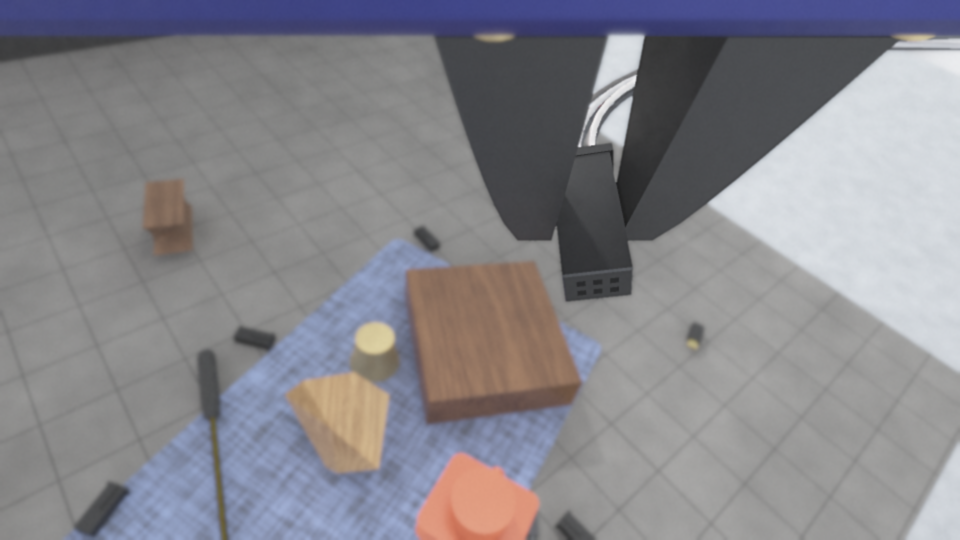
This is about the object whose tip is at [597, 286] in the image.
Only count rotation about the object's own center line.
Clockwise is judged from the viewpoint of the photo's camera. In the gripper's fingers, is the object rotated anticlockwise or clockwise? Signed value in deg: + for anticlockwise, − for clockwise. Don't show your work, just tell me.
11
